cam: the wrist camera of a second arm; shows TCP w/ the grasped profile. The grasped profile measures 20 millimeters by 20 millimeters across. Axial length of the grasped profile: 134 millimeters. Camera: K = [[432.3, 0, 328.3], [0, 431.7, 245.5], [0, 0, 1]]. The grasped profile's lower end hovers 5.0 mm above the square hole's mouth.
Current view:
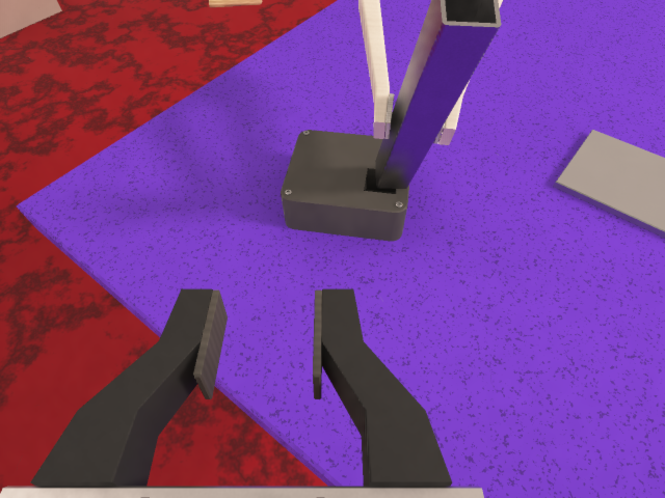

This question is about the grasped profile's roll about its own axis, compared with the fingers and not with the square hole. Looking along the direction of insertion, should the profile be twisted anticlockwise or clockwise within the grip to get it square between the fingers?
clockwise
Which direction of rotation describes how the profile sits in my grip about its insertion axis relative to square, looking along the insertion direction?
Counterclockwise
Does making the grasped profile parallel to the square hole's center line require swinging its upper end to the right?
no
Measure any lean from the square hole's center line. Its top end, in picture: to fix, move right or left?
left
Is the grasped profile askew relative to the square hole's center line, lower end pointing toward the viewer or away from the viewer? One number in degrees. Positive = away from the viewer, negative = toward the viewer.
19
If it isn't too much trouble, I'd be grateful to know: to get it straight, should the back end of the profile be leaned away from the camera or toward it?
Away
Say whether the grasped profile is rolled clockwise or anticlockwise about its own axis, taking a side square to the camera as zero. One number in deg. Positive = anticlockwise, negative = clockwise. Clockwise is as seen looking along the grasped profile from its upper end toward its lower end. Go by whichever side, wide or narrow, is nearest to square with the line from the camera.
24
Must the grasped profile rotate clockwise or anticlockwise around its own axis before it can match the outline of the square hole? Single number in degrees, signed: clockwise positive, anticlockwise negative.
10
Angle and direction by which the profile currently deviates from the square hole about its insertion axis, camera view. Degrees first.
10° counterclockwise
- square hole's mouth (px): [381, 180]
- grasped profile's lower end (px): [391, 174]
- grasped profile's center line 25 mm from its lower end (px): [399, 155]
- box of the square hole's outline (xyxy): [363, 168, 398, 194]
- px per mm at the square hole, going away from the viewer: 1.1
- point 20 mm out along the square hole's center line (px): [384, 157]
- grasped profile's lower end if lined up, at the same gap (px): [382, 175]
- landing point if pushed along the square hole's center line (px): [390, 179]
